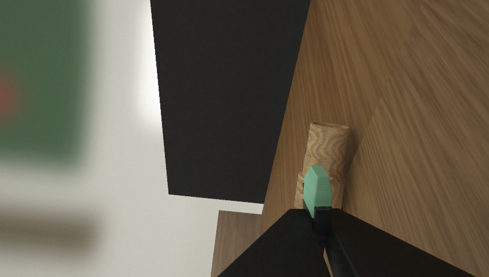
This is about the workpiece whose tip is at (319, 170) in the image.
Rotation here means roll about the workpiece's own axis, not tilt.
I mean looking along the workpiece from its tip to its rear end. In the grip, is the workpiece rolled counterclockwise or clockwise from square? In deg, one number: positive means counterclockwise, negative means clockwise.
+5
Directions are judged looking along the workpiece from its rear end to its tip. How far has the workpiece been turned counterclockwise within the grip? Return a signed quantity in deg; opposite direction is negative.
-5
